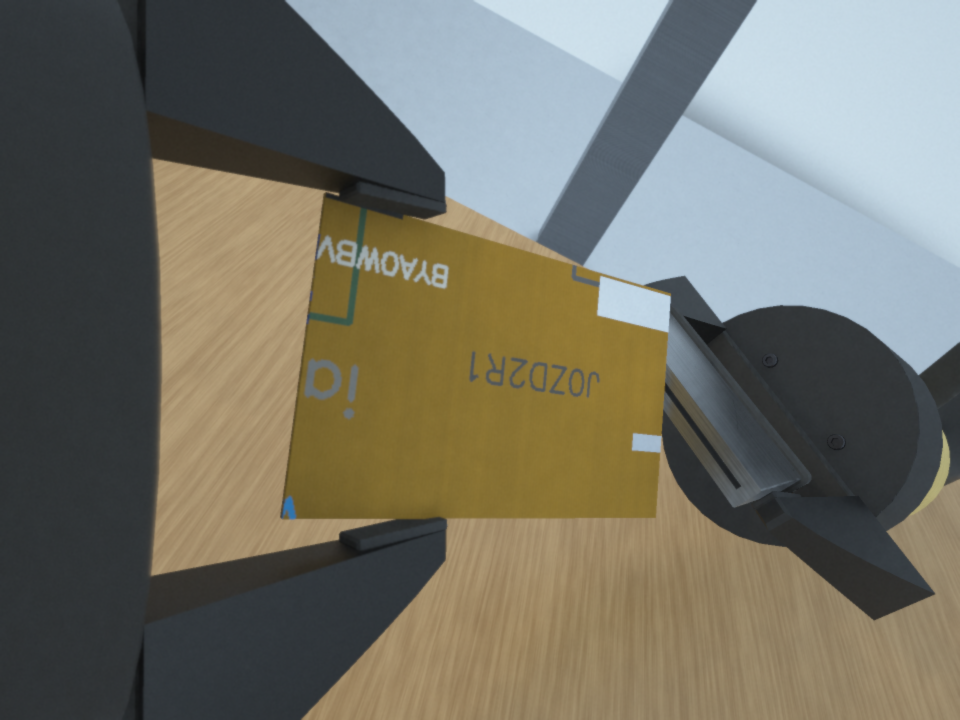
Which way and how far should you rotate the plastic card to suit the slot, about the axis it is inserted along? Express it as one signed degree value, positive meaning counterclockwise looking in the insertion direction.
+39°

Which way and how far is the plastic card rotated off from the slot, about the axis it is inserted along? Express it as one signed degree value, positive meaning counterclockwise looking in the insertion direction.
-39°

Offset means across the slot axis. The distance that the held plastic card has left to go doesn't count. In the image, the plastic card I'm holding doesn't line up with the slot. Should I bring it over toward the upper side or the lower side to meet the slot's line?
upper

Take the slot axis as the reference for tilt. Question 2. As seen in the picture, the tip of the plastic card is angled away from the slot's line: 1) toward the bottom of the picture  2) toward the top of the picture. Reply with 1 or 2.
1

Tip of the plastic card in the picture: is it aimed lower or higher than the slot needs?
lower

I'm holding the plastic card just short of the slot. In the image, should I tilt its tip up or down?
Up

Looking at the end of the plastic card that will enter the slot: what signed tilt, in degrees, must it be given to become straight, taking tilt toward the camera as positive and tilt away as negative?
-17°

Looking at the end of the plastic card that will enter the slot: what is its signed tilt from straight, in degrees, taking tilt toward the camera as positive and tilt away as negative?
17°

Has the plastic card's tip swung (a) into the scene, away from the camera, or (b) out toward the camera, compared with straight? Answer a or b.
b

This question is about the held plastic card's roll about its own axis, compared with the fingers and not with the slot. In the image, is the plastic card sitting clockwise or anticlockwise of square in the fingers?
anticlockwise
